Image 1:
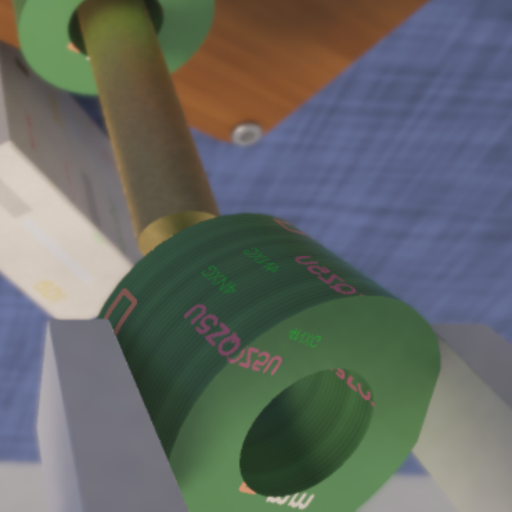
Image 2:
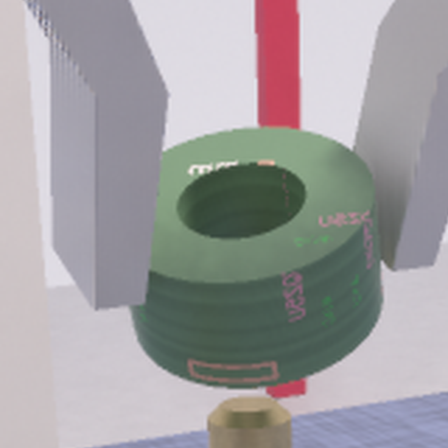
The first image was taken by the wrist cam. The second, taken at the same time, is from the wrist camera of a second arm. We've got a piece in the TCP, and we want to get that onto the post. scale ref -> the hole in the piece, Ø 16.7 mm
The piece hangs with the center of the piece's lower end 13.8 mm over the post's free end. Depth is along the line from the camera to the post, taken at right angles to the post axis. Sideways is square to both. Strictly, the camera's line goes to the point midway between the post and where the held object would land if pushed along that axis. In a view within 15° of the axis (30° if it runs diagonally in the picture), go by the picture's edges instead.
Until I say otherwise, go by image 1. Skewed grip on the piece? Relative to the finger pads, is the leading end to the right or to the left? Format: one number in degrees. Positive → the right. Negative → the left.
-16
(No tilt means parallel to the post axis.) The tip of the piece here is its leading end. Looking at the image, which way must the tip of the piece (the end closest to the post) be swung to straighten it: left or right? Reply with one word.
right
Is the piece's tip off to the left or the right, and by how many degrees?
The left, 24°
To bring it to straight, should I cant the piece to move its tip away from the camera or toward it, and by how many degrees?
Tip toward the camera, 13°
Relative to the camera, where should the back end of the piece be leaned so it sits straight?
Away from the camera
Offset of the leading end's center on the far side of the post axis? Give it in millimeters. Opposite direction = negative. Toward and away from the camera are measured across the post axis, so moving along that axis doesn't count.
-1.7
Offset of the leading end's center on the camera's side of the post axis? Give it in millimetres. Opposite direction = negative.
1.7
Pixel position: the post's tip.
(185, 249)
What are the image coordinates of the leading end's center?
(205, 334)
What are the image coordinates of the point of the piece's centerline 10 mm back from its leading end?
(260, 388)
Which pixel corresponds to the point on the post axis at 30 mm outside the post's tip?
(253, 470)
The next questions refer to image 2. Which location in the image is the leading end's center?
(258, 306)
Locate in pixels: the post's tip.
(248, 403)
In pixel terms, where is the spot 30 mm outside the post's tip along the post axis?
(241, 186)
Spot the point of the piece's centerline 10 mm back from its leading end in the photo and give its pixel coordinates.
(248, 246)
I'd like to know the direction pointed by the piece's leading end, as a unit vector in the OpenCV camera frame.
[0.11, 0.70, 0.70]
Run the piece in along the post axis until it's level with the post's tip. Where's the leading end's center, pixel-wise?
(261, 404)
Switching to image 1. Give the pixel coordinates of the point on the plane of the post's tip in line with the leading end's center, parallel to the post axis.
(178, 243)
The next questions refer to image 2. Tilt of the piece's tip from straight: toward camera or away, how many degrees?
Away, 26°
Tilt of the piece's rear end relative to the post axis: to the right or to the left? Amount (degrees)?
6° left
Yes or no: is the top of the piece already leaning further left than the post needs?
yes
